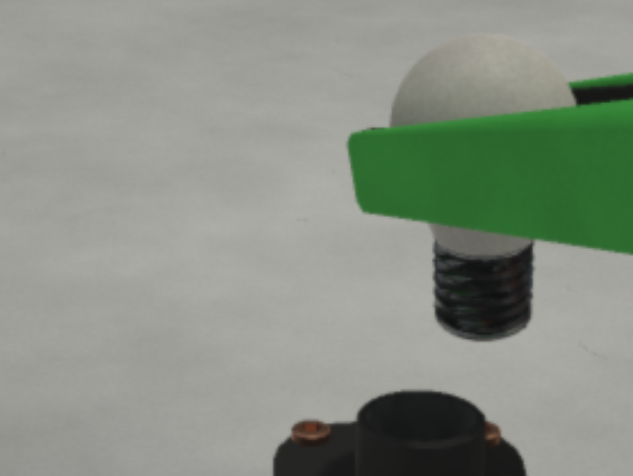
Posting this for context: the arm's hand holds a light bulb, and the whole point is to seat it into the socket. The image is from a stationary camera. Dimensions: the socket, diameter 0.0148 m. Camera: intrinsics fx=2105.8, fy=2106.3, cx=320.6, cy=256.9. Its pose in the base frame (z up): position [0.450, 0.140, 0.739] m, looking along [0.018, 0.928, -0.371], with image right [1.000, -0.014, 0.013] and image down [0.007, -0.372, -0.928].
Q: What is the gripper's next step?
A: Tilt the light bulb's top 2° right and 9° farther from the camera, pivoting on its lower end. Shift the light bulb 7.9 mm left and 13.7 mm closer to the camera. Then guide it straight in.
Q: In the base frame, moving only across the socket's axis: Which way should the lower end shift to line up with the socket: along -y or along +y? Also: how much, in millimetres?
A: 13.0 mm -y
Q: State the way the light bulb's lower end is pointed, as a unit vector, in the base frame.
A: [0.05, 0.16, -0.99]
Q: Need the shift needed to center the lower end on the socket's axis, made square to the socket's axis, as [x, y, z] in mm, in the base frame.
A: [-9.1, -13.0, 0.0]
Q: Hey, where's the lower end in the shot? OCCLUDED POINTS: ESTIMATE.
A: [483, 316]
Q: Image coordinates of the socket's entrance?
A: [421, 416]
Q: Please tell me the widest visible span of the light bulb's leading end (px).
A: 96
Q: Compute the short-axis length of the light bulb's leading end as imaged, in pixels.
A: 51
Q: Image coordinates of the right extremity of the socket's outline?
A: [475, 419]
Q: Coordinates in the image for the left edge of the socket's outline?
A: [367, 414]
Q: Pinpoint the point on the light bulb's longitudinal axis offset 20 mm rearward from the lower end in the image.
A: [483, 191]
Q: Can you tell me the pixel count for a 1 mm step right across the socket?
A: 7.4
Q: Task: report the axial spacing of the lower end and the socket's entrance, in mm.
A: 9.2
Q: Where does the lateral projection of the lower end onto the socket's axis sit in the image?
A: [423, 354]
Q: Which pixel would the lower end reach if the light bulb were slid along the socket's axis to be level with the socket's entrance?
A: [480, 376]
